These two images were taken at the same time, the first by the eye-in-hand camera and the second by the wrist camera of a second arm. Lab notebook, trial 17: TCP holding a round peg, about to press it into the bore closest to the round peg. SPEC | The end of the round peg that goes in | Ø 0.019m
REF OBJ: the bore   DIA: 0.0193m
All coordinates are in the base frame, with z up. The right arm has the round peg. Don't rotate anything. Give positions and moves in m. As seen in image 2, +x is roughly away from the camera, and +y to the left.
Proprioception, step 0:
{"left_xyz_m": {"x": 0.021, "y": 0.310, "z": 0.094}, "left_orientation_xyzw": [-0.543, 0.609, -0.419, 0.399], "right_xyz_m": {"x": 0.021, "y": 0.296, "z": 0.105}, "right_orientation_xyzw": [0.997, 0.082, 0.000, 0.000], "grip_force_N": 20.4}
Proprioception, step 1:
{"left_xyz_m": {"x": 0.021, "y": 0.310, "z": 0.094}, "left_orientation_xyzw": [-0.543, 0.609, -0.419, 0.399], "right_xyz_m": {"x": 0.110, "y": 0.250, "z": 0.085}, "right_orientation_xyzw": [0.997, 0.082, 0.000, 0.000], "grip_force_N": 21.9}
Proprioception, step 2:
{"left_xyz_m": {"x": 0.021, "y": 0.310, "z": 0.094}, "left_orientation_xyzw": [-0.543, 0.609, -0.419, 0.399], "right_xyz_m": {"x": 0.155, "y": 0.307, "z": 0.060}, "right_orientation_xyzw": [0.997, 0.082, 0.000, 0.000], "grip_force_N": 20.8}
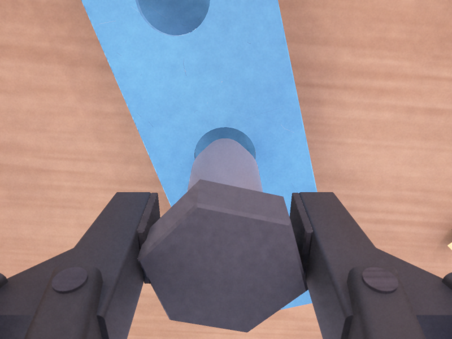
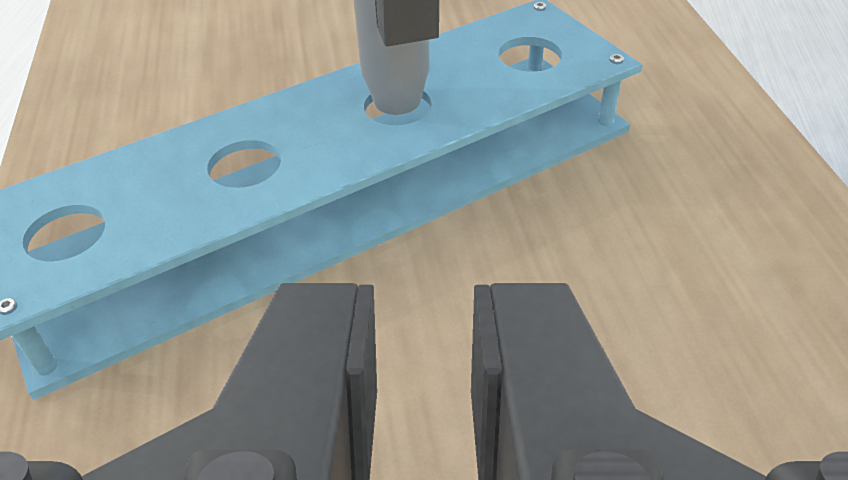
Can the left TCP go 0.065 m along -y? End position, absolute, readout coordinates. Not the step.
{"x": 0.021, "y": 0.245, "z": 0.094}
